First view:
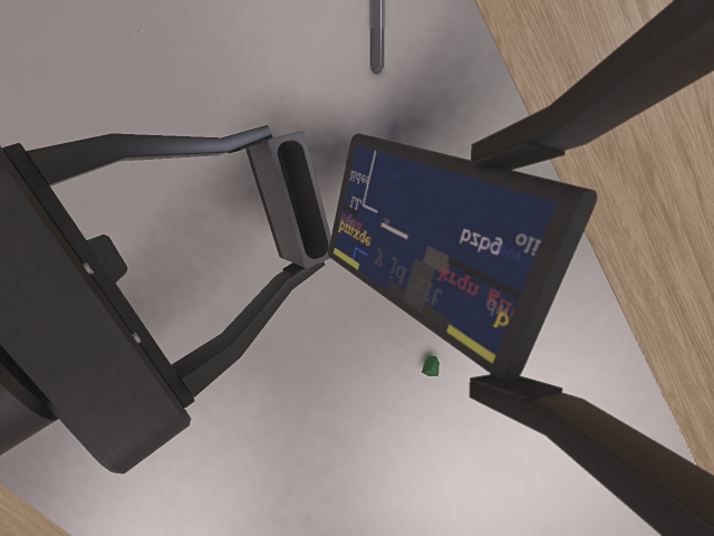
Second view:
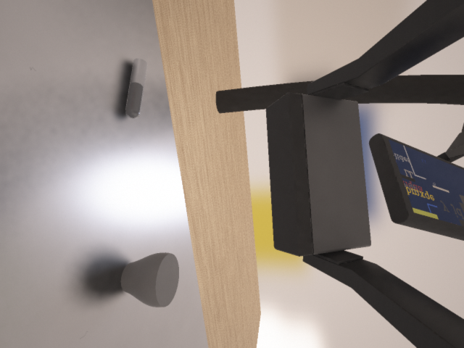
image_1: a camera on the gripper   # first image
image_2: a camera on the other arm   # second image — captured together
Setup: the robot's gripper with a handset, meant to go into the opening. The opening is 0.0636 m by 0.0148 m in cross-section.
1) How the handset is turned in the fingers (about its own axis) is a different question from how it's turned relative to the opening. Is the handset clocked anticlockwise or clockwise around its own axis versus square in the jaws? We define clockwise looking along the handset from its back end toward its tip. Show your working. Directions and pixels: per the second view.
Across its tip, its midline runs from (373, 135) to (401, 222)
Square in the fingers, that would run from (372, 136) to (402, 221)
So it's rolled about 2° anticlockwise
Final answer: anticlockwise

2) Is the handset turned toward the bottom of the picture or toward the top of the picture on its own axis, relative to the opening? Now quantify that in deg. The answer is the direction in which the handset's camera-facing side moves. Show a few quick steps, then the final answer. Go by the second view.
Across its tip, its midline runs from (373, 135) to (401, 222)
Matched to the opening, that would run from (389, 127) to (382, 224)
So it's rolled about 21° toward the top of the picture
Final answer: 21 degrees up

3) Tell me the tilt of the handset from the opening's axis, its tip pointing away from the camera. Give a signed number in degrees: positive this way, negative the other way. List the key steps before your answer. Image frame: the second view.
Tip at (386, 174)
50 mm back along its center line: (441, 193)
If it were straight, that would be at (440, 174)
The difference has a component of 2.3 px nearer to the camera
At about 1.76 px/mm, that's 2.3 / 1.76 = 1.3 mm
Its back end leans asin(1.3 / 50) = 1° that way, so its tip points further from the camera
Final answer: 1

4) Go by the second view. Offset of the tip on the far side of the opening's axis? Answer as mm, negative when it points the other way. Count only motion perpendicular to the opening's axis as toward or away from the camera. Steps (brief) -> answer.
The second view: tip at (386, 174), opening at (347, 174)
The first view: tip at (347, 199), opening at (304, 202)
Let g be the gap along the axis, d the offset away from the second view's camera, and s the offset downward in the second view
s ≈ 0.2 mm
In the second view it looks 20.1 mm out along the axis: 0.69 g - 0.72 d = 20.1
In the first view it looks 19.5 mm out along the axis: 0.41 g + 0.82 d + 0.41 s = 19.5
Solving: g = 35.4 mm, d = 6.0 mm
Final answer: 6.0
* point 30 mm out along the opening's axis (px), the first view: (330, 204)
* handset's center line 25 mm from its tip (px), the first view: (380, 215)
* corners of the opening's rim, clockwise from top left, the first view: (274, 144), (300, 137), (331, 253), (308, 262)
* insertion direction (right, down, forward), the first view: [-0.52, -0.19, 0.84]
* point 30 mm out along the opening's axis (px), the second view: (389, 174)
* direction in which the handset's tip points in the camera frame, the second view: [-0.91, -0.24, -0.33]
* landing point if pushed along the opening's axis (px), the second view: (338, 174)
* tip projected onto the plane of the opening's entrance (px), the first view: (314, 198)
